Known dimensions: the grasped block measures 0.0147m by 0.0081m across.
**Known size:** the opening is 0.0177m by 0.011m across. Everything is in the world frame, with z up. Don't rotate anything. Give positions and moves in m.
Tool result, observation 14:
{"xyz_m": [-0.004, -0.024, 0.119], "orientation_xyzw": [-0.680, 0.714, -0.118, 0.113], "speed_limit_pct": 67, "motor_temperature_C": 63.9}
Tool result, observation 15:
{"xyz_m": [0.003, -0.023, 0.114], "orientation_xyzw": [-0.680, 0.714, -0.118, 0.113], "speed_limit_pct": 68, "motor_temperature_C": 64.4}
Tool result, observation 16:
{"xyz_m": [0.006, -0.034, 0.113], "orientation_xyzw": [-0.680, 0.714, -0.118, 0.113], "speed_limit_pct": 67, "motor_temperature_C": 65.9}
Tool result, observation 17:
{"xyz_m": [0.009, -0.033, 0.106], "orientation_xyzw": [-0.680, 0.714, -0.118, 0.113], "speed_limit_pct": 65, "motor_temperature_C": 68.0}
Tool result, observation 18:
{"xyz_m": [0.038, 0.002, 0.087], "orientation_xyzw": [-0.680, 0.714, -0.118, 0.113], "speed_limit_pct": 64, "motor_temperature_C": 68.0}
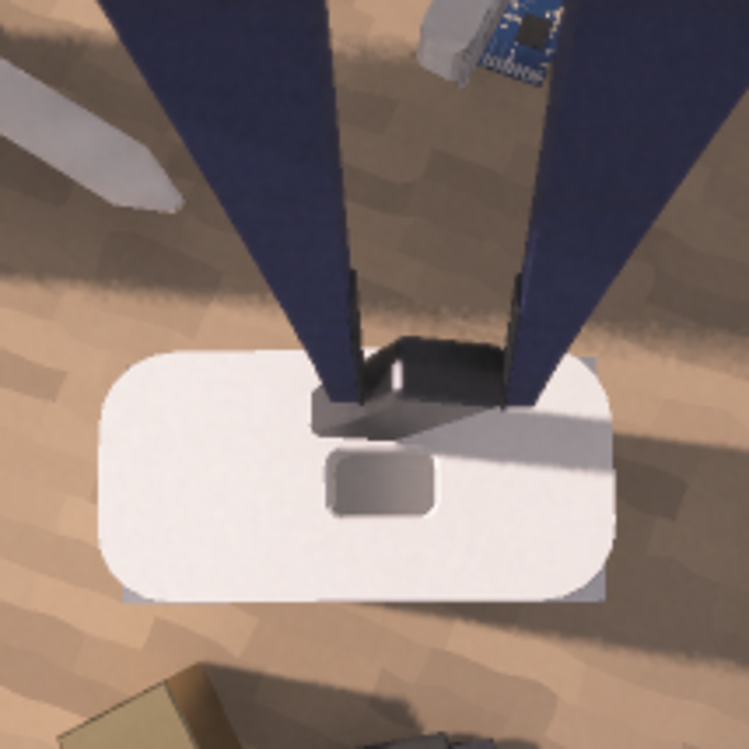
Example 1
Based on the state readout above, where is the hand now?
[0.038, 0.002, 0.087]
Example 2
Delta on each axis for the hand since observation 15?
[0.035, 0.025, -0.027]
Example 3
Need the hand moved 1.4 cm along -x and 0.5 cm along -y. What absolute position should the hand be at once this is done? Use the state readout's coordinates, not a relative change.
[0.024, -0.003, 0.087]
